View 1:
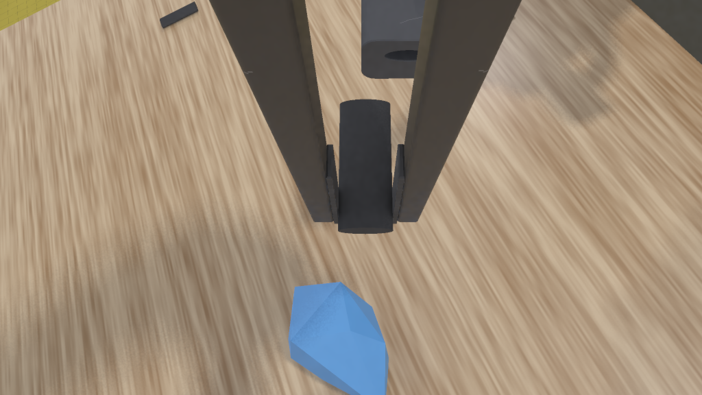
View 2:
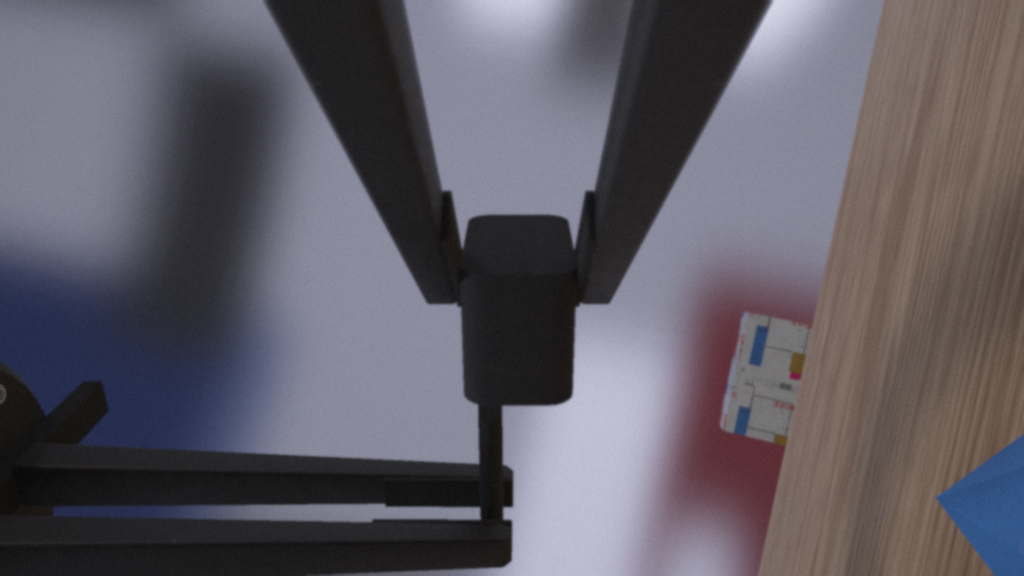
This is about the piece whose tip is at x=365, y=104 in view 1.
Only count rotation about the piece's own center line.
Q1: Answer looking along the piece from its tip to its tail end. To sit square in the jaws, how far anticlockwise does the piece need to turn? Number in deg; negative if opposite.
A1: 0
